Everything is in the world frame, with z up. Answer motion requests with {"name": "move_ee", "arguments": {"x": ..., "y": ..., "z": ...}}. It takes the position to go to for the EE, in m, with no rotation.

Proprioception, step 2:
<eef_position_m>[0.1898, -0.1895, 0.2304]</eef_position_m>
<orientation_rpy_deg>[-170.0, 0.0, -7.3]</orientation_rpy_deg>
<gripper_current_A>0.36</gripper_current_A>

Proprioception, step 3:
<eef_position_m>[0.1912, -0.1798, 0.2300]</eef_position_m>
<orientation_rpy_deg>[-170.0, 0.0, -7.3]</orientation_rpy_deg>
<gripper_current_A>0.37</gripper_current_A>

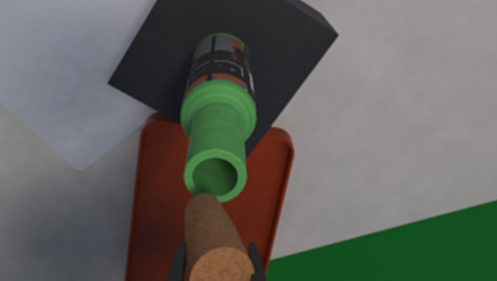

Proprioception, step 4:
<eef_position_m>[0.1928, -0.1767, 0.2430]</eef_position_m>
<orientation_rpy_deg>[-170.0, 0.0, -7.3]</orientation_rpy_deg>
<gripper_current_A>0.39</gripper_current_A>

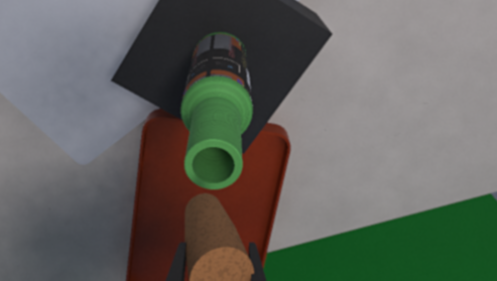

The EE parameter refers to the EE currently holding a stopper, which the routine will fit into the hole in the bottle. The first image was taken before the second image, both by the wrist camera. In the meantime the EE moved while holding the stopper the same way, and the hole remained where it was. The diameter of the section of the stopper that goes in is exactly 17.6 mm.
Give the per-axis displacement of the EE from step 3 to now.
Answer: [0.0016, 0.0031, 0.0130]
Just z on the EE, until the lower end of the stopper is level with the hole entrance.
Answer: {"name": "move_ee", "arguments": {"x": 0.1928, "y": -0.1767, "z": 0.2181}}
